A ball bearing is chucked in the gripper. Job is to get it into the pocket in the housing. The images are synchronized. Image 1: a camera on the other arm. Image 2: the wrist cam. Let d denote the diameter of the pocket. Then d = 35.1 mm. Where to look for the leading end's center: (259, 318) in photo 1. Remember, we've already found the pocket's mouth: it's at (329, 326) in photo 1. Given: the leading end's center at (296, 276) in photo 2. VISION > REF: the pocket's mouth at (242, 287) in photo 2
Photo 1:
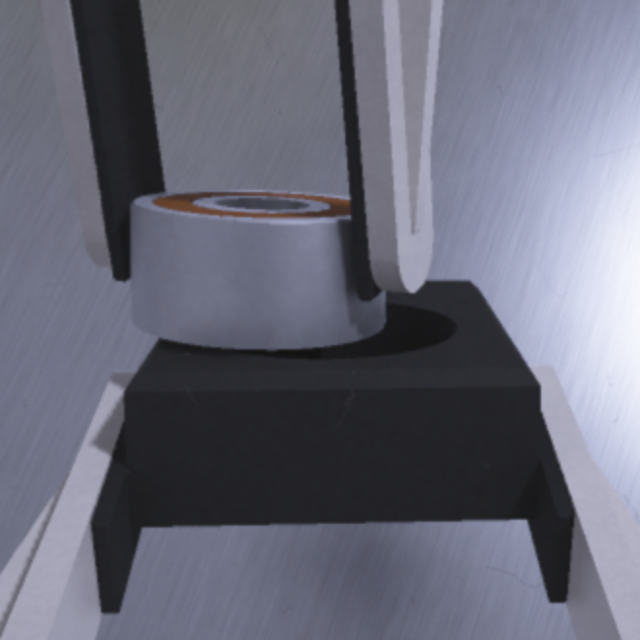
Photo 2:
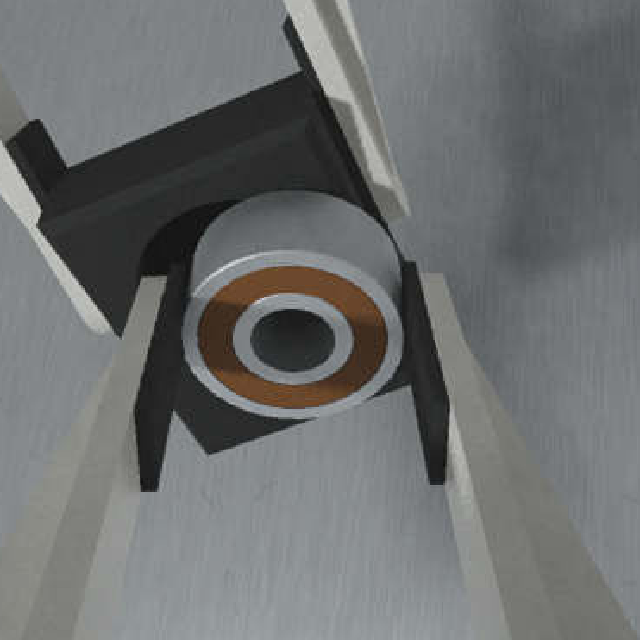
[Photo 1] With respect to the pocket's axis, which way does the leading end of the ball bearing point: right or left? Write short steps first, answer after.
Leading end at (259, 318)
10 mm back along its center line: (261, 246)
If it were straight, that would be at (257, 246)
The difference has a component of 3.4 px right
At about 7.42 px/mm, that's 3.4 / 7.42 = 0.5 mm
Its rear end leans asin(0.5 / 10) = 3° that way, so its leading end points left
Answer: Left
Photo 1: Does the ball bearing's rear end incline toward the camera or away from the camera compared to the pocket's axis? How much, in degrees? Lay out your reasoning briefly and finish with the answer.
If it were straight, the ball bearing would be seen about 77° from end-on
It's seen about 77° from end-on
Its rear end leans 77 - 77 = 0°
Answer: 0°
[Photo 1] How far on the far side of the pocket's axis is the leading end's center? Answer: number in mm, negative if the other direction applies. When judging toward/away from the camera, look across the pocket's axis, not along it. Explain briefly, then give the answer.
Photo 1: leading end at (259, 318), pocket at (329, 326)
Photo 2: leading end at (296, 276), pocket at (242, 287)
Let g be the gap along the axis, d the offset away from photo 1's camera, and s the offset to the right in photo 1
s ≈ -9.5 mm
In photo 1 it looks 1.2 mm out along the axis: 0.97 g + 0.23 d + 0.01 s = 1.2
In photo 2 it looks 8.9 mm across the axis (right is positive): 0.53 d - 0.85 s = 8.9
Solving: g = 1.0 mm, d = 1.6 mm
Answer: 1.6
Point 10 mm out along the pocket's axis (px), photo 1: (328, 254)
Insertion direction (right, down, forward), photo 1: [0.00, 0.98, 0.19]
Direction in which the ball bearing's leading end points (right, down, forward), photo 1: [-0.04, 0.98, 0.18]
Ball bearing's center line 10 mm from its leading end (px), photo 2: (294, 315)
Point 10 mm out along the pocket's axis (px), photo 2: (239, 325)
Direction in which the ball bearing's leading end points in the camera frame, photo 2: [-0.01, -0.56, 0.83]
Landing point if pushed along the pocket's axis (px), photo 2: (296, 273)
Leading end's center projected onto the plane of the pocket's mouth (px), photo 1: (259, 325)
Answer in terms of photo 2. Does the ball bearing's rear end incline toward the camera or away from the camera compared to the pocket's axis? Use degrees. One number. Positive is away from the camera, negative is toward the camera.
1
